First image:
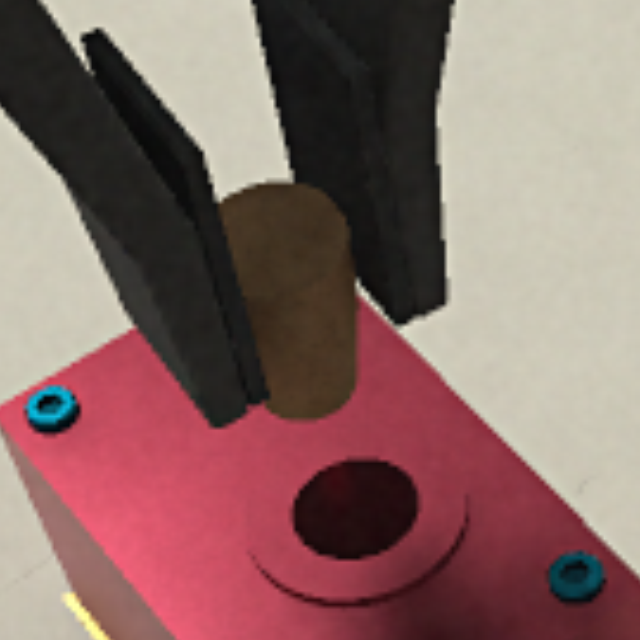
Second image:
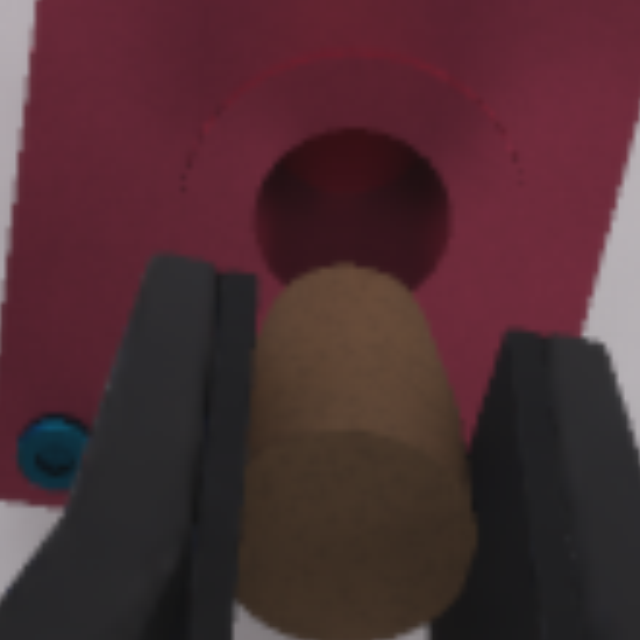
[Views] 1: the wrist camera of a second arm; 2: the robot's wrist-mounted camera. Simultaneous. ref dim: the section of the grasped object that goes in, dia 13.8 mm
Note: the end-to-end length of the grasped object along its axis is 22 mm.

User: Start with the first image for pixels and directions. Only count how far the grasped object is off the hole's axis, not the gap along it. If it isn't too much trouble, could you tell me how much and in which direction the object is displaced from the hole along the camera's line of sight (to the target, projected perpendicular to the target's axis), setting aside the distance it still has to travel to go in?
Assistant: 0.7 mm away from the camera
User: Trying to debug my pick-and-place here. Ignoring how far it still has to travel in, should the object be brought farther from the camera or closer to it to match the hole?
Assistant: Closer
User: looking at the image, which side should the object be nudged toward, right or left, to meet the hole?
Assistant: right
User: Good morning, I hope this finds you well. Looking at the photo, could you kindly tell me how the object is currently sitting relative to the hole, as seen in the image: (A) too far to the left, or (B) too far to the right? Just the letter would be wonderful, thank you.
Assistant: A
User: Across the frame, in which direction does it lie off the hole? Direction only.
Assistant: left
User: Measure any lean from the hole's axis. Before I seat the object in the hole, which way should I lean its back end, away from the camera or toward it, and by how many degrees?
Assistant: Away from the camera, by 4 degrees.
